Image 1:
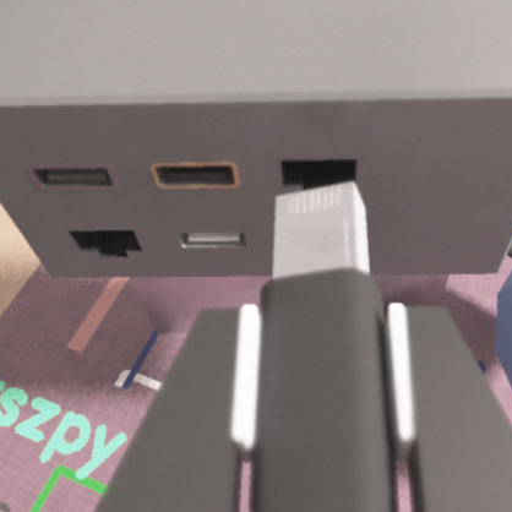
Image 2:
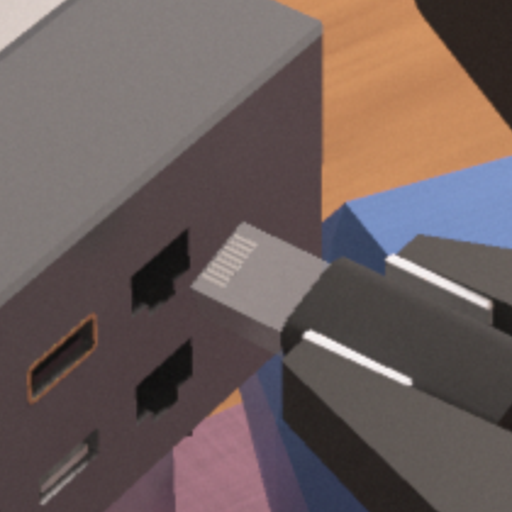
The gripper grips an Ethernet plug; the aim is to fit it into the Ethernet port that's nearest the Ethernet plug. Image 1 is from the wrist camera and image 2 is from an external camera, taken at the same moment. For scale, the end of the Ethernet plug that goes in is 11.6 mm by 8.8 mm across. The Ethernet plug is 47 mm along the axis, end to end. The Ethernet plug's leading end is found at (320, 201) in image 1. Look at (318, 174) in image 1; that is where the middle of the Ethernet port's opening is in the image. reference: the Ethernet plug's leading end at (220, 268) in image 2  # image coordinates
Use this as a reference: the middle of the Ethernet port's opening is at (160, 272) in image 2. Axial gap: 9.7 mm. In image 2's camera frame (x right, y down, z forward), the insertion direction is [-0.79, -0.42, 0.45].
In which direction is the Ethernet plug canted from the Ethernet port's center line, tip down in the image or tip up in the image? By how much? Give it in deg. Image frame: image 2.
0 degrees

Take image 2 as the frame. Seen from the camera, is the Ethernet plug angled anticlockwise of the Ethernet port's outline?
Yes

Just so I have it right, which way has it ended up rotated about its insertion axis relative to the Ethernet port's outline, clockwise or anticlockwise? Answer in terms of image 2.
Anticlockwise

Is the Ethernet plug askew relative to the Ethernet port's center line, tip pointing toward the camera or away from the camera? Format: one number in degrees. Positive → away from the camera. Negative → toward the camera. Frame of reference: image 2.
0

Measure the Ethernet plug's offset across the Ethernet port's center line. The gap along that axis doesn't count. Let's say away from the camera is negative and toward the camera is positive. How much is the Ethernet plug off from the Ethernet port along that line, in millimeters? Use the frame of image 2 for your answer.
+3.9 mm

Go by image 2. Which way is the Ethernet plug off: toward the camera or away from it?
Toward the camera, 3.9 mm.
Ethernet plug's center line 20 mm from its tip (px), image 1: (322, 326)
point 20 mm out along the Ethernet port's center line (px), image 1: (320, 281)
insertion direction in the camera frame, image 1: [0.01, -0.78, 0.62]
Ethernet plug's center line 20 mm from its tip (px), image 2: (347, 330)
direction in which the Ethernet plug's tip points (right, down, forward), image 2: [-0.79, -0.42, 0.45]
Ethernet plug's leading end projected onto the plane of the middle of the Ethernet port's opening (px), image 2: (160, 239)
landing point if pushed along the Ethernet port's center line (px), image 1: (320, 152)

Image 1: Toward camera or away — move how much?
5.5 mm away from the camera.
